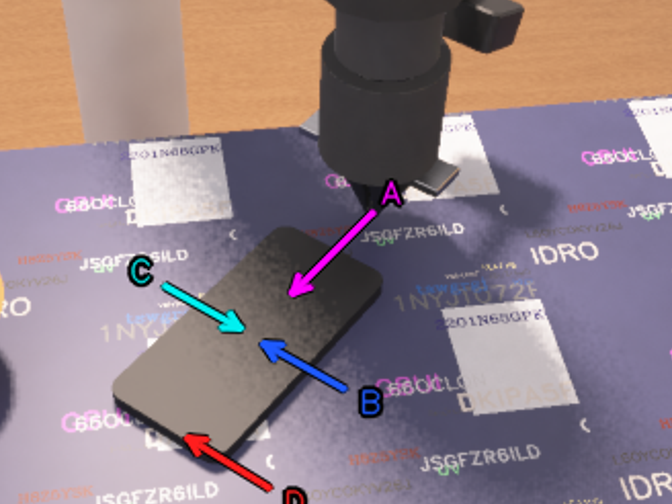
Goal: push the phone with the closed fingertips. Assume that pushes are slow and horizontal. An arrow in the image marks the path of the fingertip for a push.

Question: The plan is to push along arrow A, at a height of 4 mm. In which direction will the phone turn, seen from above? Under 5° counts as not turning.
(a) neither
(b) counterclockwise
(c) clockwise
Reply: a
